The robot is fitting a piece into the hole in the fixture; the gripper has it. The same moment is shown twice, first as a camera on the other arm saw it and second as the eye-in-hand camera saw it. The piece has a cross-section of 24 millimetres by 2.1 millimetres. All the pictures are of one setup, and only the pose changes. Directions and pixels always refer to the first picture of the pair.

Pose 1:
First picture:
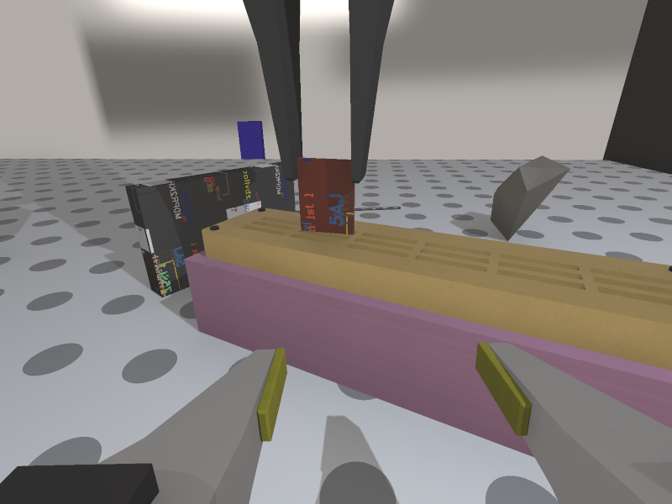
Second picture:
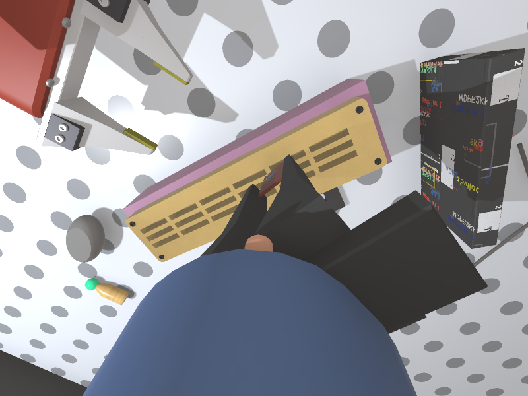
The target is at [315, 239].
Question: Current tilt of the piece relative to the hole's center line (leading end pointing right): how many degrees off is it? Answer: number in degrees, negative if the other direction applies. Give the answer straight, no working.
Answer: 0
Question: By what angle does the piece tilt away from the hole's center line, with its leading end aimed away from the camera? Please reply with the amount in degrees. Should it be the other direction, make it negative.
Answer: +4
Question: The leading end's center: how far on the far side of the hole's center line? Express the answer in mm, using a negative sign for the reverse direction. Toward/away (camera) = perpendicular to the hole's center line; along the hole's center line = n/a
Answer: -3.1
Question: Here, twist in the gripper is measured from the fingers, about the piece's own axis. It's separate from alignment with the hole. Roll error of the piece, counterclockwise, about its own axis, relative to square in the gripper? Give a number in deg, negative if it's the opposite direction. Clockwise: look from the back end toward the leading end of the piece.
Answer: 0
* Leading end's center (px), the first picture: [327, 231]
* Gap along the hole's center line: 4.6 mm

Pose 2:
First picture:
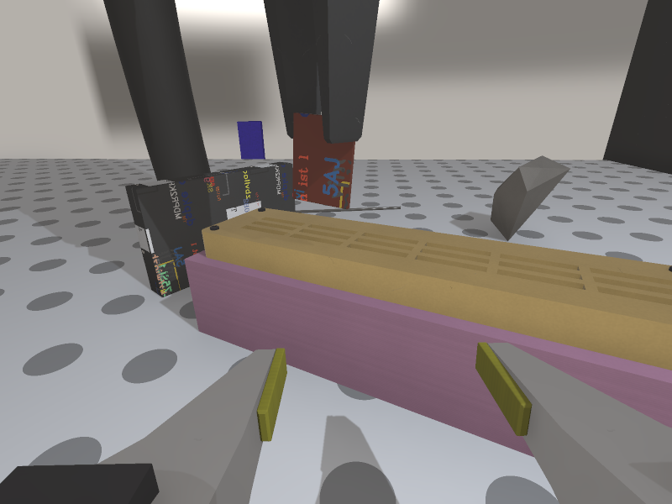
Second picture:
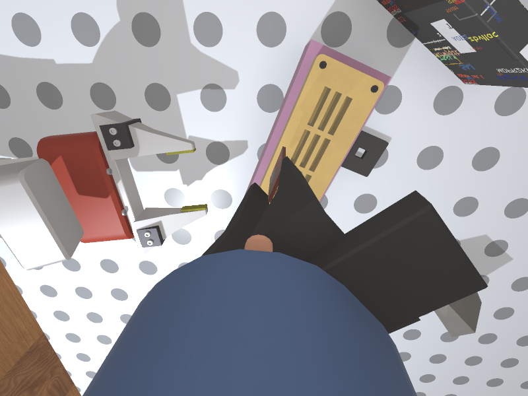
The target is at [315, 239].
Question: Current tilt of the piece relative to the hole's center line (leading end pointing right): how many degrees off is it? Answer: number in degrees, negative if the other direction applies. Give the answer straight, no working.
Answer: -4
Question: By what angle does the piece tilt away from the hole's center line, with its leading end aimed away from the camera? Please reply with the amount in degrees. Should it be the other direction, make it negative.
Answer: +2
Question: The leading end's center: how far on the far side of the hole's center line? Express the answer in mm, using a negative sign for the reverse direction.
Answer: -16.5
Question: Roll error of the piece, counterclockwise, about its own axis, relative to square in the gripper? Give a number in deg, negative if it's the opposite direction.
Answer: +29
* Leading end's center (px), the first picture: [320, 203]
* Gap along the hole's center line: 21.1 mm

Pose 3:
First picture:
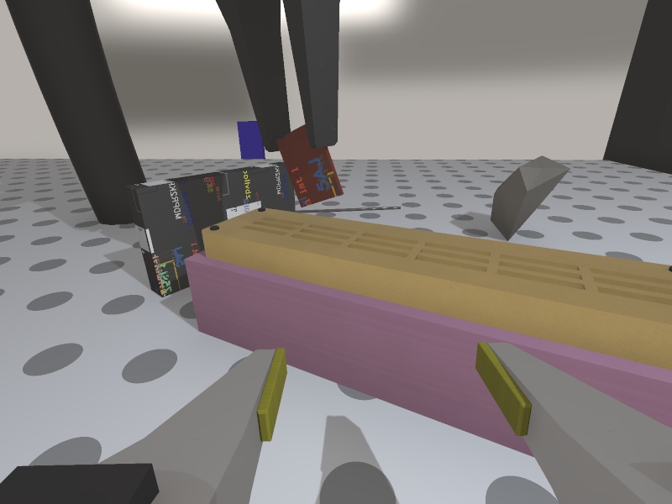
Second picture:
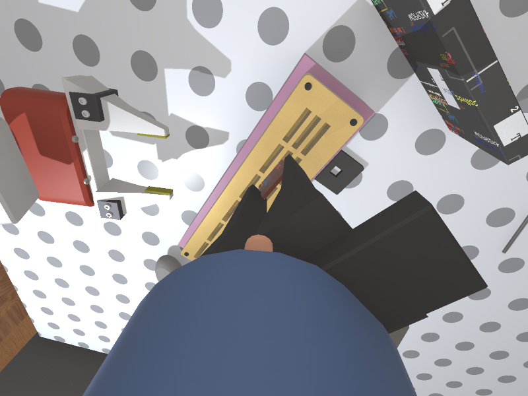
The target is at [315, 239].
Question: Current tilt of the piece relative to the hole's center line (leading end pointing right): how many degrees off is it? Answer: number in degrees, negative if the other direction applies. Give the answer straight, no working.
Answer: +18
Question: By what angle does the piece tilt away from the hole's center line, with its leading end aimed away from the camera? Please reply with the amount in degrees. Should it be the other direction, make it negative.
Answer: -12
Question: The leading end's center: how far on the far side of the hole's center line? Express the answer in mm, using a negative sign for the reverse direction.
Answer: +2.0
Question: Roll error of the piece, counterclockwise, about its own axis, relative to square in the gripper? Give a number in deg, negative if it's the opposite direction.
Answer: +8
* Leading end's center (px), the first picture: [321, 201]
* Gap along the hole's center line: 17.3 mm

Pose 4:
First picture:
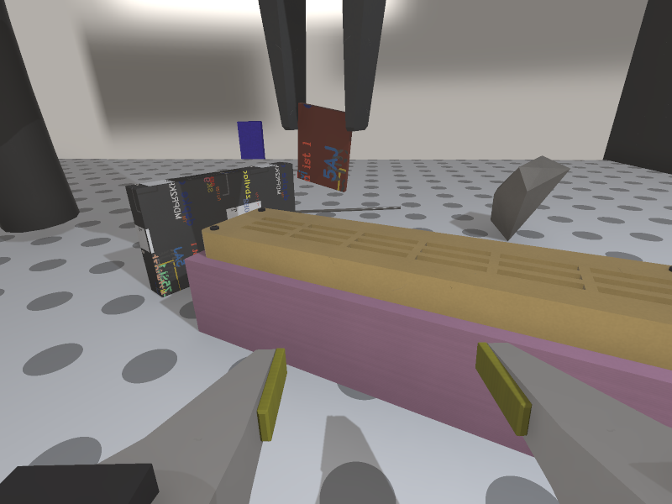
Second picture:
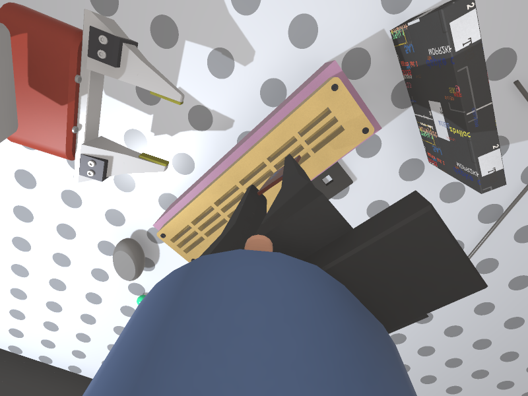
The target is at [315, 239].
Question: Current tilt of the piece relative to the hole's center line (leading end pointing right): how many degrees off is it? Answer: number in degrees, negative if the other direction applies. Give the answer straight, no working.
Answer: -4
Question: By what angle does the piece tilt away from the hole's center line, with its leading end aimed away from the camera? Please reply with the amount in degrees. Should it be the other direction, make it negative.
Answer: +13
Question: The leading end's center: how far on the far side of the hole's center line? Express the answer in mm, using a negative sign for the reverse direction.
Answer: +4.2
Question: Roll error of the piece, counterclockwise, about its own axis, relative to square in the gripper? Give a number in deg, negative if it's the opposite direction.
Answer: -2
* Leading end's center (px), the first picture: [321, 184]
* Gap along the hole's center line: 24.2 mm

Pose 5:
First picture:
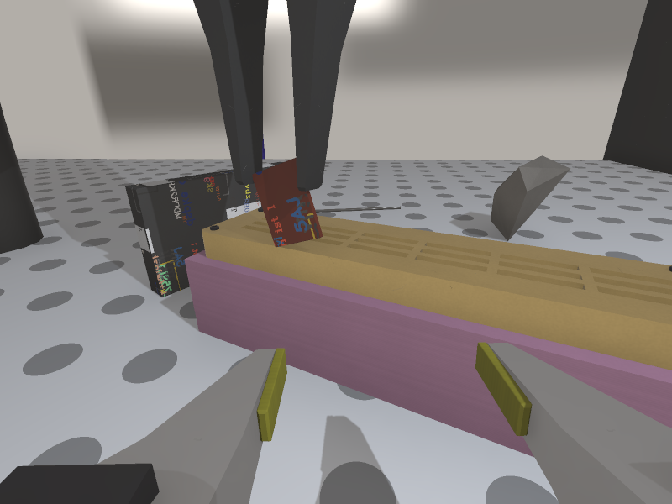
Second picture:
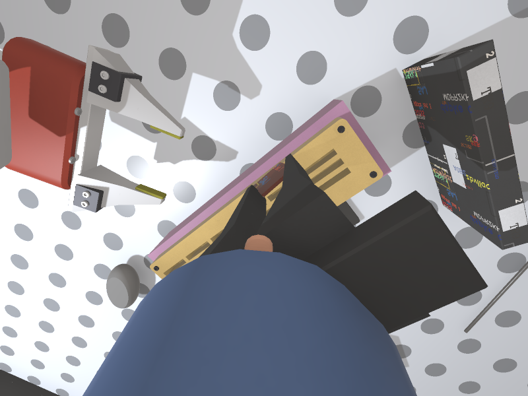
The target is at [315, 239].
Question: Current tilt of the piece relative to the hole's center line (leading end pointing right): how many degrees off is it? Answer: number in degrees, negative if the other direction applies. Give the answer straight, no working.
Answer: +14
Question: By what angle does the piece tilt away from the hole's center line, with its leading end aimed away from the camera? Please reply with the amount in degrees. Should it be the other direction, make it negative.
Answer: -14
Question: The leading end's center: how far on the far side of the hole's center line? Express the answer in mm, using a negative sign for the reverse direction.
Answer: -13.5
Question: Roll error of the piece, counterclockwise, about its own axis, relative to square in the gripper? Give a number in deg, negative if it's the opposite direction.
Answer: -2
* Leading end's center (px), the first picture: [298, 242]
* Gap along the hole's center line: 4.2 mm

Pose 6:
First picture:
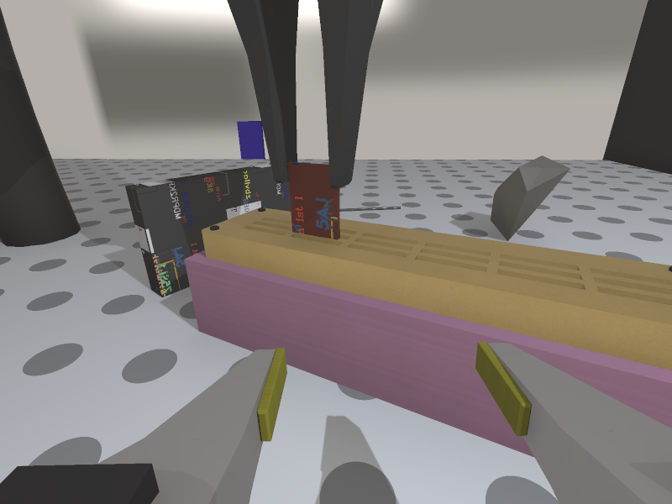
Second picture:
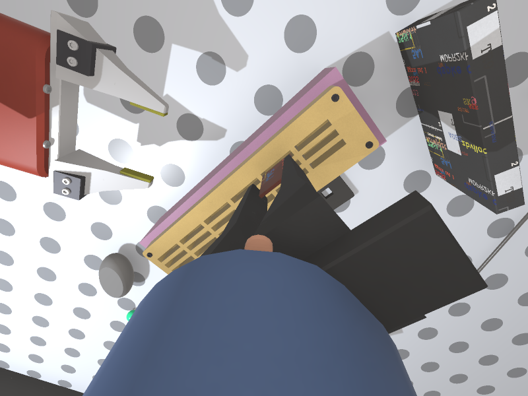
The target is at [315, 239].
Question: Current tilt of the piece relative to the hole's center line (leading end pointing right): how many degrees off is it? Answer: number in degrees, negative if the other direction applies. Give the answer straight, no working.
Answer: 0
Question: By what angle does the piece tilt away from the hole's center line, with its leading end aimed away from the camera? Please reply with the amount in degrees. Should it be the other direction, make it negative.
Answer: 0
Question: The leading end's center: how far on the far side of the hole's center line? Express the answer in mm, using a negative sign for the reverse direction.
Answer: 0.0
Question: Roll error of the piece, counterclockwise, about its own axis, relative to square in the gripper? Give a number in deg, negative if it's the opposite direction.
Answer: 0
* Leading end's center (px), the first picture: [315, 235]
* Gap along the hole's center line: 2.0 mm
